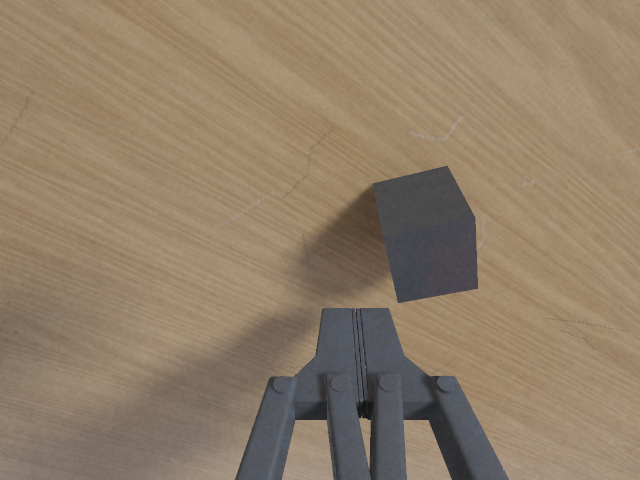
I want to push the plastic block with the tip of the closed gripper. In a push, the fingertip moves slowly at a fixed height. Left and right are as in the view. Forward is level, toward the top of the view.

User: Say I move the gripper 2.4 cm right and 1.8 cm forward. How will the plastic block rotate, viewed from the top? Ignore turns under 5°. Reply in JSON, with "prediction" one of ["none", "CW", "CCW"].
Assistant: {"prediction": "CCW"}
